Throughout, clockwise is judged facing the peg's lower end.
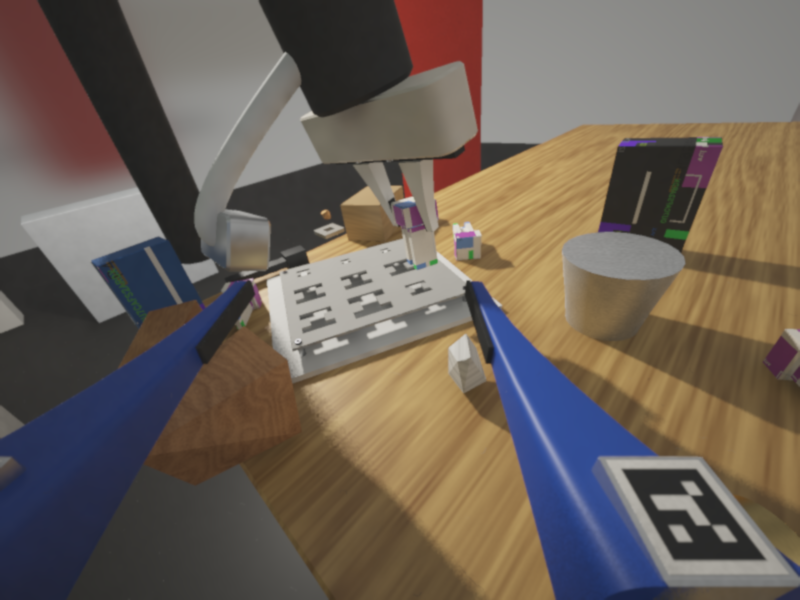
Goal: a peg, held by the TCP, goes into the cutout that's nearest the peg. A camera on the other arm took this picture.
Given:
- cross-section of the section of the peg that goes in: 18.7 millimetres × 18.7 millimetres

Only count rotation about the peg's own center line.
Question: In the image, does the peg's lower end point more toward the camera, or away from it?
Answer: Away

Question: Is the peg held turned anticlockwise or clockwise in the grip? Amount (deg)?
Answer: Anticlockwise, 20 degrees
